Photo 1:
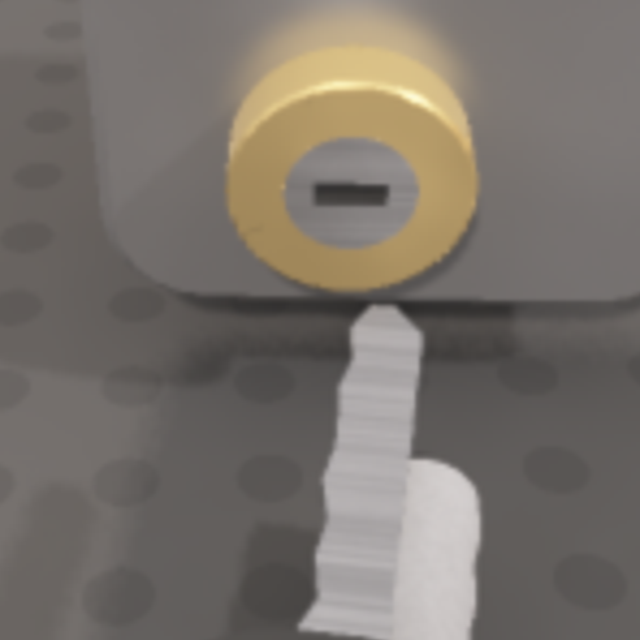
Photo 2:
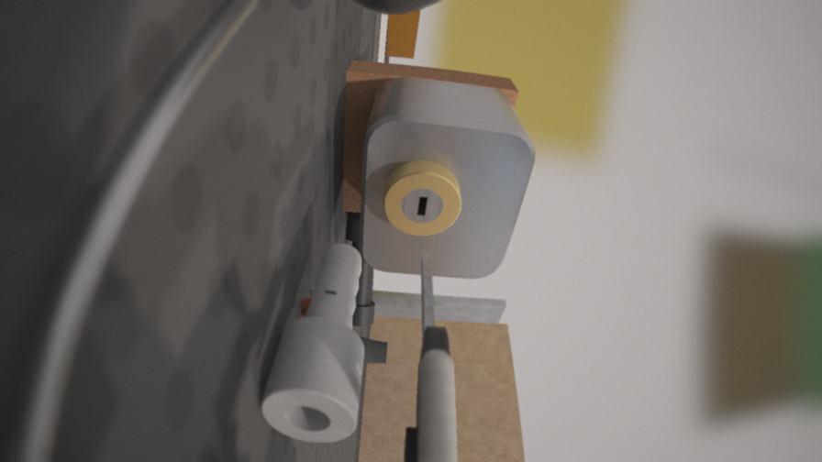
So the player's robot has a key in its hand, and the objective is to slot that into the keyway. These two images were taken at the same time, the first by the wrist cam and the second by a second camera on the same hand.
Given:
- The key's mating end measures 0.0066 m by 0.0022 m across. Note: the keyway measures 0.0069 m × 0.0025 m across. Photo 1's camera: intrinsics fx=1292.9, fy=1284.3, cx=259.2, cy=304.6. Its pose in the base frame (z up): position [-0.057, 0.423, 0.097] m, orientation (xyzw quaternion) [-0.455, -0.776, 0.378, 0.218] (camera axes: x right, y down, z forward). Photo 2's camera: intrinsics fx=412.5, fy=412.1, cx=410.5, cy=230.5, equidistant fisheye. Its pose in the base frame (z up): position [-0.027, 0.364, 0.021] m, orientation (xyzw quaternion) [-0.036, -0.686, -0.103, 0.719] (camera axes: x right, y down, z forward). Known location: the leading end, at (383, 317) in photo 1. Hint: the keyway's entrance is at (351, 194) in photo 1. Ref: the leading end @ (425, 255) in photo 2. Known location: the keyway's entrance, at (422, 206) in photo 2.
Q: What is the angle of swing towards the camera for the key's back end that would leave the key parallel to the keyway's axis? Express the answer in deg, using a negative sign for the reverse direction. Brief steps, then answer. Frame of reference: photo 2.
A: Leading end at (425, 255)
30 mm back along its center line: (429, 337)
If it were straight, that would be at (427, 348)
The difference has a component of 10.5 px nearer to the camera
At about 2.74 px/mm, that's 10.5 / 2.74 = 3.8 mm
Its back end leans asin(3.8 / 30) = 7° that way, so its leading end points further from the camera
=> -7
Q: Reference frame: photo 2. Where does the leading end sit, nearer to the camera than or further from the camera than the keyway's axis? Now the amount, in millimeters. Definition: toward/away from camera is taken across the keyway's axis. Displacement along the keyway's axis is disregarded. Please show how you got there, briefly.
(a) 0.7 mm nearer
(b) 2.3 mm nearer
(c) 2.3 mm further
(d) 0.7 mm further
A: Photo 2: leading end at (425, 255), keyway at (422, 206)
Photo 1: leading end at (383, 317), keyway at (351, 194)
Let g be the gap along the axis, d the offset away from photo 2's camera, and s the offset to the right in photo 2
s ≈ 0.7 mm
In photo 2 it looks 13.2 mm out along the axis: 0.58 g + 0.82 d = 13.2
In photo 1 it looks 2.3 mm across the axis (right is positive): 1.0 d - 0.07 s = 2.3
Solving: g = 19.4 mm, d = 2.3 mm
=> c
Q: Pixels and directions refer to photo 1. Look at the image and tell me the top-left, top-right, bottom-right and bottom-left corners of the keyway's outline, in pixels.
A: (314, 182), (389, 183), (387, 206), (313, 205)
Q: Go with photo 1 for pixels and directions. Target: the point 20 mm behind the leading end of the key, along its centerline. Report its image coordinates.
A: (356, 497)
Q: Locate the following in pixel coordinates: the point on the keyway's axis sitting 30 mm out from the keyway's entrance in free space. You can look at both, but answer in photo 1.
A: (358, 413)
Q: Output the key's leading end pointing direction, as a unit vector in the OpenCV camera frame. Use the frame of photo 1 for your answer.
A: [0.17, -0.62, 0.77]
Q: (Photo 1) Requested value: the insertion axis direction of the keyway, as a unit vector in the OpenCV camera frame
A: [0.04, -0.62, 0.78]
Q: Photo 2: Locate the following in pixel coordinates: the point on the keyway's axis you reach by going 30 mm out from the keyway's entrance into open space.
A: (423, 277)
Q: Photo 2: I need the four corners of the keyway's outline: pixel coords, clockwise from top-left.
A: (419, 196), (428, 197), (425, 215), (416, 215)
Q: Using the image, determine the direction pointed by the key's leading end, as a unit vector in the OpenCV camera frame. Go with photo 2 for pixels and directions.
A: [0.01, -0.52, 0.86]
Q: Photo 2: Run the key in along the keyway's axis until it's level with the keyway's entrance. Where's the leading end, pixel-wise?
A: (424, 212)
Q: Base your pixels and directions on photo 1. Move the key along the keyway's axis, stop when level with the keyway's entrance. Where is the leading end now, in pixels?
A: (375, 185)
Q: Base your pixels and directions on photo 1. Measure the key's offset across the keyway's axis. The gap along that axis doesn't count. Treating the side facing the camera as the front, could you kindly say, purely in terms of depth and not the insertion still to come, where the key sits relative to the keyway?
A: In front of it
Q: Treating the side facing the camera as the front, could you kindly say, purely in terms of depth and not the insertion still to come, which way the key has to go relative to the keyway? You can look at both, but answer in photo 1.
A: Toward the back
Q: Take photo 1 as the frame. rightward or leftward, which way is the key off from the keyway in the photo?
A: rightward
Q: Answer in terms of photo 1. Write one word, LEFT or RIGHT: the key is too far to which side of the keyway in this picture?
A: RIGHT
